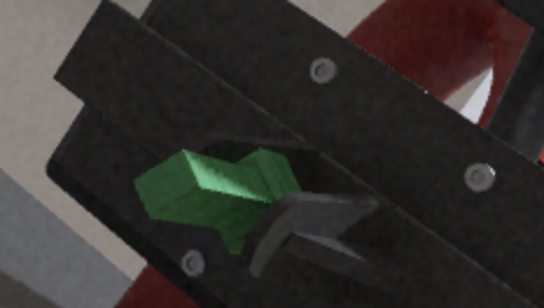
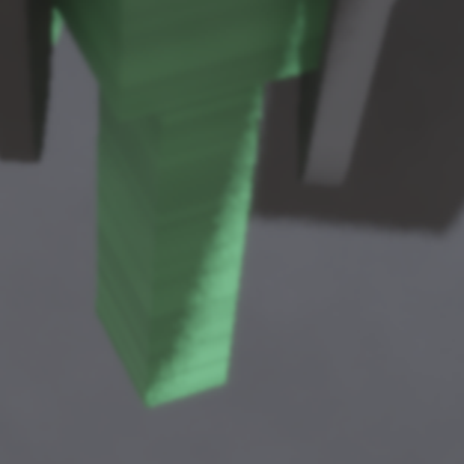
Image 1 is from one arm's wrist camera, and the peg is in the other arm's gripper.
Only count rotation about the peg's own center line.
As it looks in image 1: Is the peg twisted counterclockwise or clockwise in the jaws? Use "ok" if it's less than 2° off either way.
clockwise
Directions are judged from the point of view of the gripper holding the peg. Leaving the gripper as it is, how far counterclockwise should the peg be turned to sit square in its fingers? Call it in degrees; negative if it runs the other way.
-26
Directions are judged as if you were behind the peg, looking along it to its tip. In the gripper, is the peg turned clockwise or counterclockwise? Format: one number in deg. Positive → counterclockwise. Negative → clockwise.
26
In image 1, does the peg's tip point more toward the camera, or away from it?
toward
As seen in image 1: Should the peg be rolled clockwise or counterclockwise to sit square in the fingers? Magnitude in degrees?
26° counterclockwise
